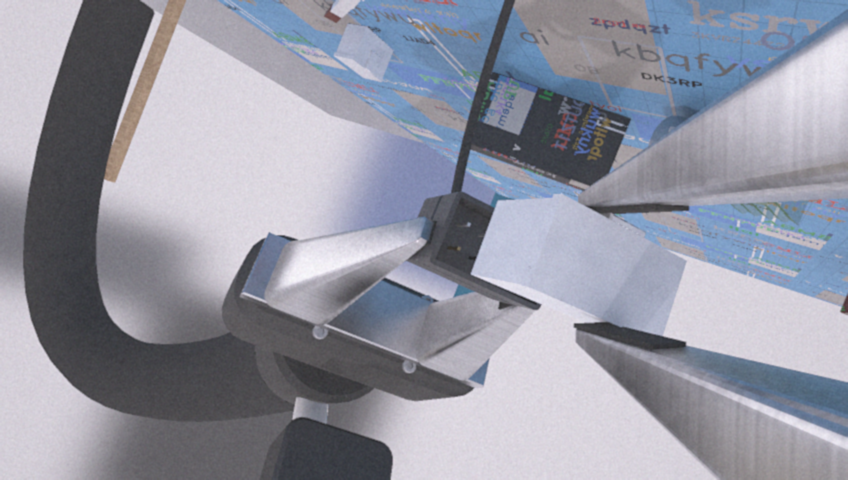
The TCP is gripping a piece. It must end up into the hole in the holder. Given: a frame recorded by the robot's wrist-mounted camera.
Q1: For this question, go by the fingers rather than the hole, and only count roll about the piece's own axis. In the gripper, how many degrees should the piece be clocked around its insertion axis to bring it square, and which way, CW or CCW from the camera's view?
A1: 21° CCW

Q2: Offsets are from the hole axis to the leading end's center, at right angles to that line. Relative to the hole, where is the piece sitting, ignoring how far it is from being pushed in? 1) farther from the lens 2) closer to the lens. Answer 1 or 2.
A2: 2

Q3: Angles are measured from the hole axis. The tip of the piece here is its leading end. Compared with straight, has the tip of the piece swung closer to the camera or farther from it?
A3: closer

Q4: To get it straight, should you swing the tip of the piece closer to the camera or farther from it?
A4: farther

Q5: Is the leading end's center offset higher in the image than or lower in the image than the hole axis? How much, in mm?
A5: lower, 2 mm

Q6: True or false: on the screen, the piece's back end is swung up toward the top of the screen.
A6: False

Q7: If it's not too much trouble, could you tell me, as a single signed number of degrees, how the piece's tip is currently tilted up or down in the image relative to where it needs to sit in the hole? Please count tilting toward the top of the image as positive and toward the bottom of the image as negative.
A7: +2°

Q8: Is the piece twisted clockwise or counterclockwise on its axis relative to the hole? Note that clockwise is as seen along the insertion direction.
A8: counterclockwise

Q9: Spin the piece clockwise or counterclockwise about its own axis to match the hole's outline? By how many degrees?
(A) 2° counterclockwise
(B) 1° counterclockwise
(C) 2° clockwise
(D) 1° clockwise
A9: C

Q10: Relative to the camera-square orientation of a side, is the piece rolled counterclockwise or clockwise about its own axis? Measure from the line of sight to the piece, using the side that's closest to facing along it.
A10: clockwise

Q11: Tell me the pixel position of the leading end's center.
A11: (540, 263)

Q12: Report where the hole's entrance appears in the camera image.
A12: (499, 252)

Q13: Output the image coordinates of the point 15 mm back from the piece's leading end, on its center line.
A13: (593, 270)

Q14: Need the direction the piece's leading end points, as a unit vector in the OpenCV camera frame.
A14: [-0.39, -0.04, 0.92]

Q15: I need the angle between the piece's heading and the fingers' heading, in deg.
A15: 4°

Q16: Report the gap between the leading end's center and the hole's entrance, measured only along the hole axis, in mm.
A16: 20 mm

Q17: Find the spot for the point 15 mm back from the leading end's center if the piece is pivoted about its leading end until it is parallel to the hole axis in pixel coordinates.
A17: (587, 267)

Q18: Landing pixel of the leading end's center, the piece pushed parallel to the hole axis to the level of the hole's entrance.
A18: (493, 258)

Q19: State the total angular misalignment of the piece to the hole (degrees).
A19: 5°
